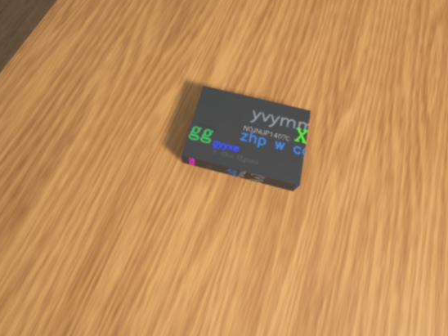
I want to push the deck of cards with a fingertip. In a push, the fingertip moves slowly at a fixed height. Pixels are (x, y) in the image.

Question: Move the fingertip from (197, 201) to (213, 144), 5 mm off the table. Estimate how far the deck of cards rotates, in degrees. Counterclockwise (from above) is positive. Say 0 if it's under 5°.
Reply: -20
